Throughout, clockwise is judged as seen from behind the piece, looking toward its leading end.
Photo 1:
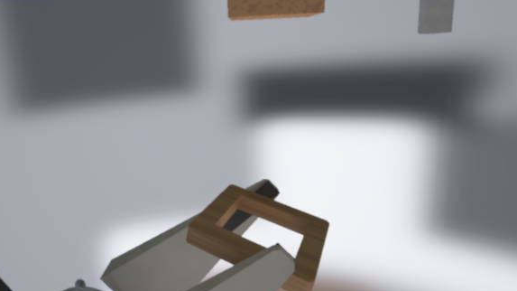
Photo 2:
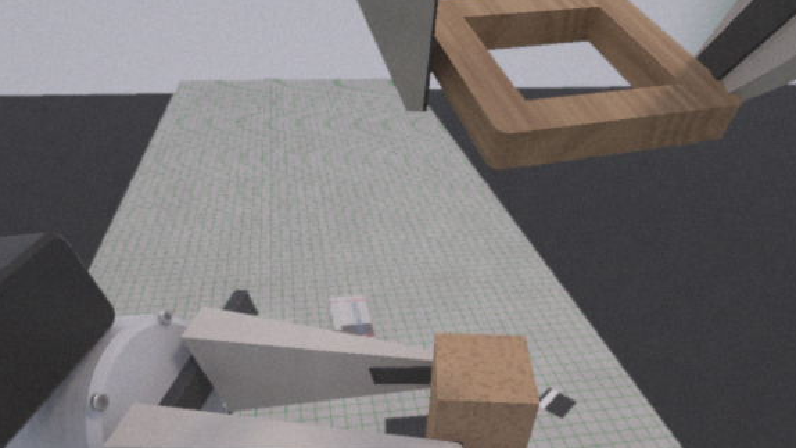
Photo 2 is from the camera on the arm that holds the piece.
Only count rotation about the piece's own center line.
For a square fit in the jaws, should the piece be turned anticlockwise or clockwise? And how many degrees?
18° clockwise

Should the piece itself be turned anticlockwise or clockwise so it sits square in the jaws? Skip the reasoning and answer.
Clockwise

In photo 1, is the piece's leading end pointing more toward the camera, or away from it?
Toward

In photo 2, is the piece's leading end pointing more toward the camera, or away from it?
Away
